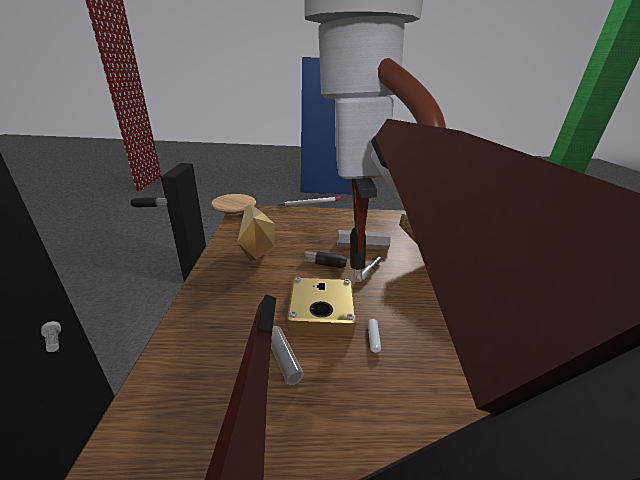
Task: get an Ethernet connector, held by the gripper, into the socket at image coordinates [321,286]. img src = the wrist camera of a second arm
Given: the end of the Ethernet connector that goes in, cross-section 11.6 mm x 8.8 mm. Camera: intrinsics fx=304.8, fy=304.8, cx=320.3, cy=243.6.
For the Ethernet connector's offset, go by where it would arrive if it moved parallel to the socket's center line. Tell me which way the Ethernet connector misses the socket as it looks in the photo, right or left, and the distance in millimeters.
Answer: Right, 34.6 millimeters
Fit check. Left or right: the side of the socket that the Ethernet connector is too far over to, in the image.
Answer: Right
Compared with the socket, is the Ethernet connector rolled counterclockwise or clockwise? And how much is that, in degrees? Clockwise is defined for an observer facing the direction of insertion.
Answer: Unclear from this view: somewhere between 25° clockwise and 9° counterclockwise. I'd look again from closer, or from another side.
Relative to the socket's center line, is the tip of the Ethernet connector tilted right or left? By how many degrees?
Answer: right, 6°
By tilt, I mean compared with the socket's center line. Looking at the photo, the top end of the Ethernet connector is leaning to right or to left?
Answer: left
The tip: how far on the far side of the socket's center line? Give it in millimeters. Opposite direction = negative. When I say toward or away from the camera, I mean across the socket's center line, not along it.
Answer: -7.8
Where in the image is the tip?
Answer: (357, 278)
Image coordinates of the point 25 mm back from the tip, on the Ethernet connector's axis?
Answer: (357, 256)
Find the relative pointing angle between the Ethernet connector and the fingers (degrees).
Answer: 0°
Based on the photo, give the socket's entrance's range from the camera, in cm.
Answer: 31.5 cm
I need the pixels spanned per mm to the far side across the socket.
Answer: 0.6
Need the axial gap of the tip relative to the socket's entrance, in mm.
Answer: 19.6 mm
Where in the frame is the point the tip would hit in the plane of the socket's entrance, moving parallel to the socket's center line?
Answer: (355, 294)
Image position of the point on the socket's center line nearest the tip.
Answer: (322, 270)
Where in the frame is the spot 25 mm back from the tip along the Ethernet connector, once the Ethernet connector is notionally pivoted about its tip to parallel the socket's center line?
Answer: (360, 256)
